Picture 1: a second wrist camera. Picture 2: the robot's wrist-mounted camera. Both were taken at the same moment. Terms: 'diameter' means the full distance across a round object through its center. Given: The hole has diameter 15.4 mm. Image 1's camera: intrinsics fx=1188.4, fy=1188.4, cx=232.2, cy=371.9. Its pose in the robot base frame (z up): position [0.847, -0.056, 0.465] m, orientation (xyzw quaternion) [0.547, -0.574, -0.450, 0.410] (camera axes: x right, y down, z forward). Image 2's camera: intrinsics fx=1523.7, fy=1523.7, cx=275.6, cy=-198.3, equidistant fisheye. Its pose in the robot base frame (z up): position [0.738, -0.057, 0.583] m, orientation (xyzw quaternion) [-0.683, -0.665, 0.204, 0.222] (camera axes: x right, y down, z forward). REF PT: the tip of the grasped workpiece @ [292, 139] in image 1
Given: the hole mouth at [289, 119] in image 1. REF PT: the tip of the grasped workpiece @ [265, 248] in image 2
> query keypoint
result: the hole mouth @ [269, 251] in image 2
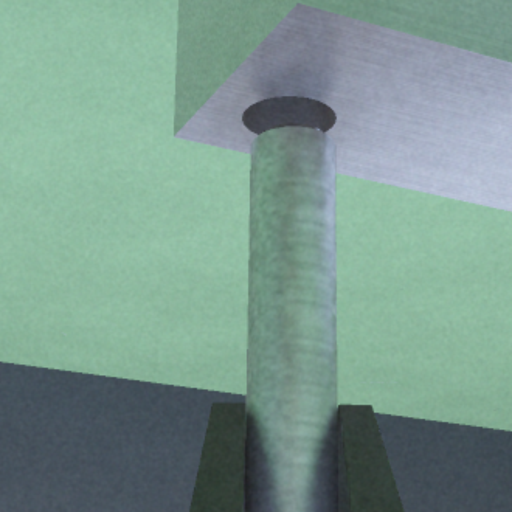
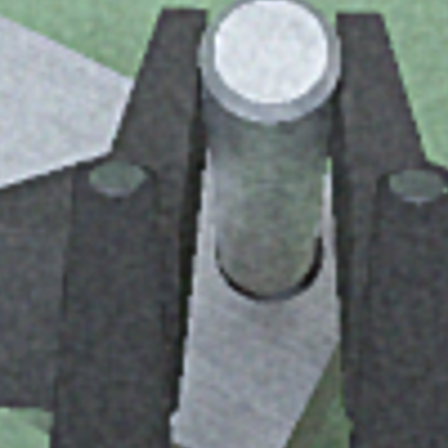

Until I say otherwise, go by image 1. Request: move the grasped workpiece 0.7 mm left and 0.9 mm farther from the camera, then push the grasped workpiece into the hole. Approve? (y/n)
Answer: No. Swing the grasped workpiece's rear end 3° farther from the camera, pivoting on its tip. Then make that move, and guide it straight in.
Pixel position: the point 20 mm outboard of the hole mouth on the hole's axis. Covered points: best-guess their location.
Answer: [288, 233]
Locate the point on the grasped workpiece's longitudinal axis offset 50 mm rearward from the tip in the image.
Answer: [291, 440]
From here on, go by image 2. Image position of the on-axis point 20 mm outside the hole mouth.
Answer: [271, 204]
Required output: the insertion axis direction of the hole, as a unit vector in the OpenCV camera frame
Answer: [-0.02, 0.57, 0.82]
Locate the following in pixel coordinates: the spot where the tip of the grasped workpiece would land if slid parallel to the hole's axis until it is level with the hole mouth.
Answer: [265, 257]
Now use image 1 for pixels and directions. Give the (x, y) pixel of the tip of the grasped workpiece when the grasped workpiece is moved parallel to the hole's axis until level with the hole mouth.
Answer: [293, 116]
